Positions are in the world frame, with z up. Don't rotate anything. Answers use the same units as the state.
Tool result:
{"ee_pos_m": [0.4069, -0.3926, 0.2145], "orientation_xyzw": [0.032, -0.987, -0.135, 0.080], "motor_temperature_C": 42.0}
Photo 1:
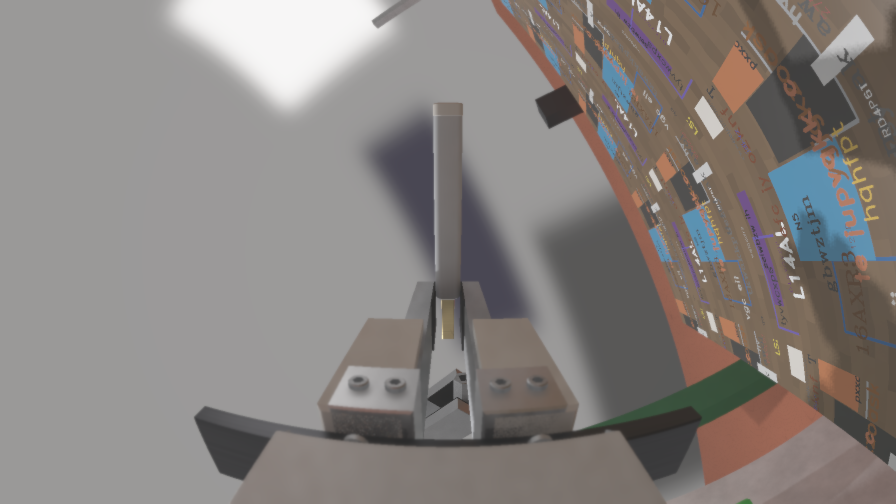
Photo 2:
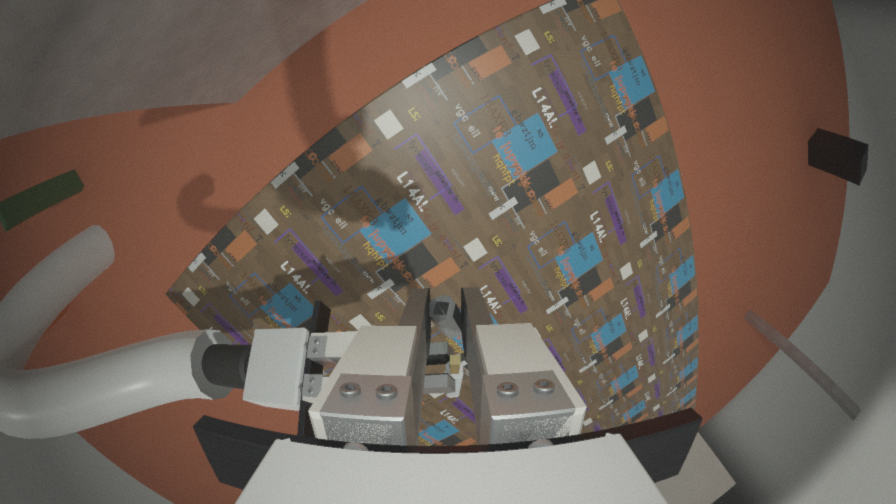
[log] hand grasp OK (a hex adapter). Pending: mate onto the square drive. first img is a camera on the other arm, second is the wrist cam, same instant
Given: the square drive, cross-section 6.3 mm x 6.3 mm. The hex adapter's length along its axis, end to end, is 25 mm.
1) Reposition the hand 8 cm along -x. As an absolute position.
[0.3269, -0.3926, 0.2145]
